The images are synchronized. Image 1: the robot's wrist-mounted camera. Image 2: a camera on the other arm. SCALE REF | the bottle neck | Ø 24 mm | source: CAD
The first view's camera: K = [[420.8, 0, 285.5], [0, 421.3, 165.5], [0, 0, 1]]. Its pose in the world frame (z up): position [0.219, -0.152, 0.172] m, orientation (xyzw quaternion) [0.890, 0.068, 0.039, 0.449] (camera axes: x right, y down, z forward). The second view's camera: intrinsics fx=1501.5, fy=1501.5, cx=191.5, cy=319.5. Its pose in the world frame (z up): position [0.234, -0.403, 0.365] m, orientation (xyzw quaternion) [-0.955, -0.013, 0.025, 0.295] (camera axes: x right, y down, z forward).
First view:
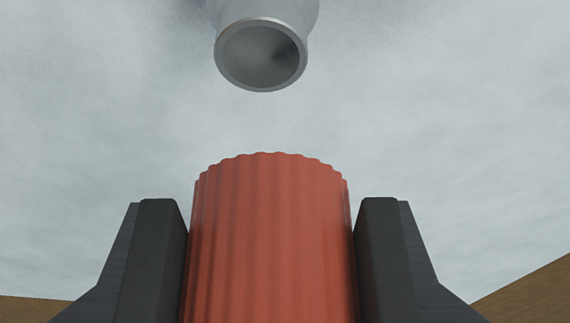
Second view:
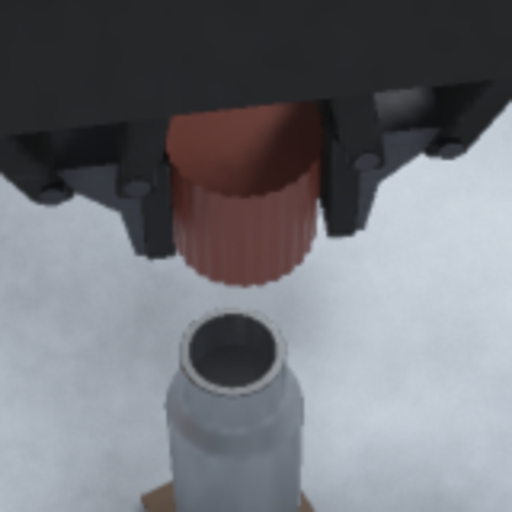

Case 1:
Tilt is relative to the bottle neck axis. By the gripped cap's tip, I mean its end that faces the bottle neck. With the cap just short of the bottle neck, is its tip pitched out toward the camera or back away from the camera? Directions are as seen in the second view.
Back away from the camera
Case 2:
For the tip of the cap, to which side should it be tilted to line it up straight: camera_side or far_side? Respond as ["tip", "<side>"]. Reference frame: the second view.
["tip", "camera_side"]
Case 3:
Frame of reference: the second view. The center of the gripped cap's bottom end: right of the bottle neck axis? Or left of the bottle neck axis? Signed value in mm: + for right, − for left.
+3.0
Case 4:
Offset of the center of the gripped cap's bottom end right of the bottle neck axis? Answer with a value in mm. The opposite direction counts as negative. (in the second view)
+3.0
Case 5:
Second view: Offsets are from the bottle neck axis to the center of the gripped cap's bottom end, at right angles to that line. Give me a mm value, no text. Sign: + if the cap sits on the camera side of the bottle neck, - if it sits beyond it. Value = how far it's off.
-2.3
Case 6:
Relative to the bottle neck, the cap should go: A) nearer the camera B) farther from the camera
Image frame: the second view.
A
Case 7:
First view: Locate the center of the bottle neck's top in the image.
x=261, y=59
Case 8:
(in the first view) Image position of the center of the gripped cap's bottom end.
x=271, y=193
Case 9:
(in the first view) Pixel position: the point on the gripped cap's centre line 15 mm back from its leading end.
x=270, y=270
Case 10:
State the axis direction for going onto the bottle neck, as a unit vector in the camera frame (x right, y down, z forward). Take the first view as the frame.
[-0.01, -0.81, 0.59]
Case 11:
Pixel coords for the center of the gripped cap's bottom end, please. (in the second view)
x=243, y=225
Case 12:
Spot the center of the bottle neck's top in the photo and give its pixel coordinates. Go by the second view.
x=232, y=350
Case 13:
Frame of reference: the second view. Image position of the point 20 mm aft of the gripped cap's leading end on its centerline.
x=243, y=166
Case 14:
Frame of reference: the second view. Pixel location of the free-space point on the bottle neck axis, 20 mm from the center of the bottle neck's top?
x=230, y=298
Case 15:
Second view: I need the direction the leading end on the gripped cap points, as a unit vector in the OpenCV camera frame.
[0.03, 0.50, 0.87]
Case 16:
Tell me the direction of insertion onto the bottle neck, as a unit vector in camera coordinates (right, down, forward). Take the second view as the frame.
[0.04, 0.56, 0.82]
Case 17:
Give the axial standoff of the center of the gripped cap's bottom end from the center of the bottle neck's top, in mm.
41.7
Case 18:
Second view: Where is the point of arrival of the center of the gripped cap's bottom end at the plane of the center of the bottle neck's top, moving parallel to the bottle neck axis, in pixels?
x=245, y=341
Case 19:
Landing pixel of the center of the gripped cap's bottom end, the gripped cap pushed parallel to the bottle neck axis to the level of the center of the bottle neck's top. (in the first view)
x=273, y=52
